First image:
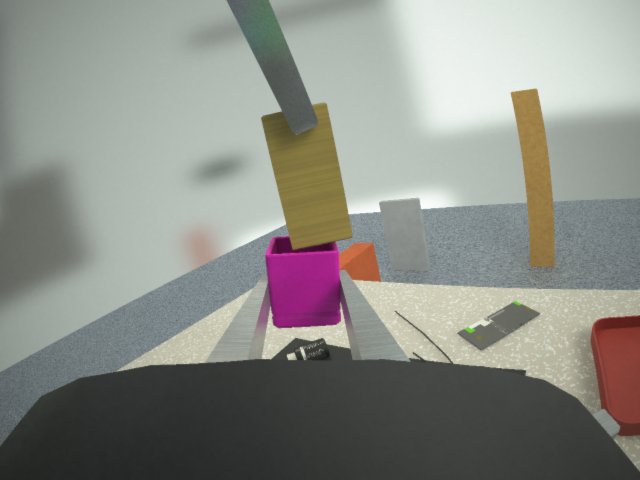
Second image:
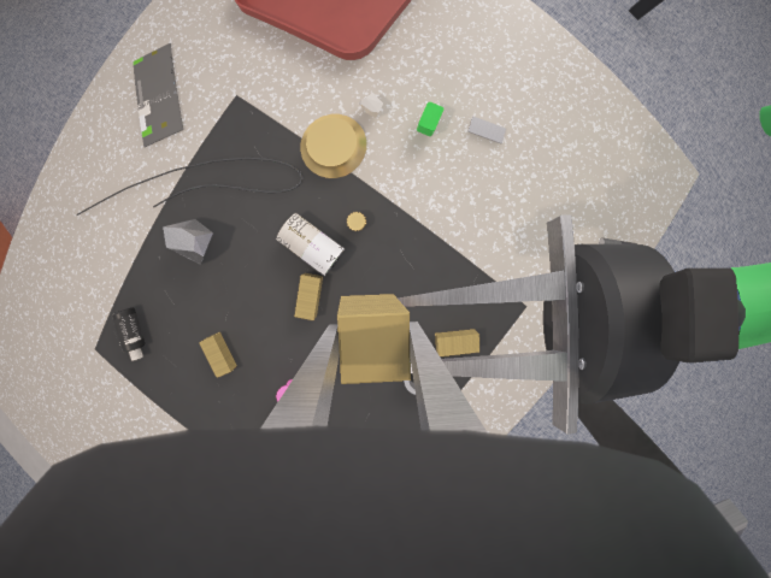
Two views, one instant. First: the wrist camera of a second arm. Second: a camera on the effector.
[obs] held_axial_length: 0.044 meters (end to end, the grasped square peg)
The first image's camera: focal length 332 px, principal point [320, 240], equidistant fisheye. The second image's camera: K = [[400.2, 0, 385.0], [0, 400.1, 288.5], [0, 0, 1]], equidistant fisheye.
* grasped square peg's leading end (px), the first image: [321, 235]
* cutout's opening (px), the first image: [302, 243]
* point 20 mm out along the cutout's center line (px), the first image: [298, 186]
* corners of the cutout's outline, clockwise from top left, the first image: [275, 237], [329, 234], [333, 250], [270, 254]
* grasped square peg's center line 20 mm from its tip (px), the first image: [309, 179]
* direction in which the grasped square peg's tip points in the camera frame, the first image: [0.20, 0.92, 0.34]
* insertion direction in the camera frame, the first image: [0.05, 0.96, 0.27]
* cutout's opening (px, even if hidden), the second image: [372, 338]
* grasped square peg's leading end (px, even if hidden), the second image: [368, 320]
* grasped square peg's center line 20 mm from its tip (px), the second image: [370, 331]
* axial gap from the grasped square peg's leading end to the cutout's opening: 2.3 mm
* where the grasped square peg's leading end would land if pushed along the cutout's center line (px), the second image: [368, 320]
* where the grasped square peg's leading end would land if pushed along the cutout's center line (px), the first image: [321, 241]
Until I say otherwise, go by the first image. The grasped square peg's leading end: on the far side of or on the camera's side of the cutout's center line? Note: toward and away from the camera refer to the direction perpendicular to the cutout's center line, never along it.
far side
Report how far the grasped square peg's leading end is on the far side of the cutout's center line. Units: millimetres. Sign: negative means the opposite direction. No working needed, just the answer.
1.3
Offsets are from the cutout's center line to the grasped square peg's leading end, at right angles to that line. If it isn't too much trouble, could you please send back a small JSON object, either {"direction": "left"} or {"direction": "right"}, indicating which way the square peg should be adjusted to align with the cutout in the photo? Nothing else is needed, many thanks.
{"direction": "left"}
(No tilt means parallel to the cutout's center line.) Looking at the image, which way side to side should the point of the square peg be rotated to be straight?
Left
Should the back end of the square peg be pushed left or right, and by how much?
Right, 9°
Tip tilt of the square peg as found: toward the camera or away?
As found, the tip is tilted 4° away from the camera.
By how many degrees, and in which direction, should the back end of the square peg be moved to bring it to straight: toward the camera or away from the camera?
4°, away from the camera
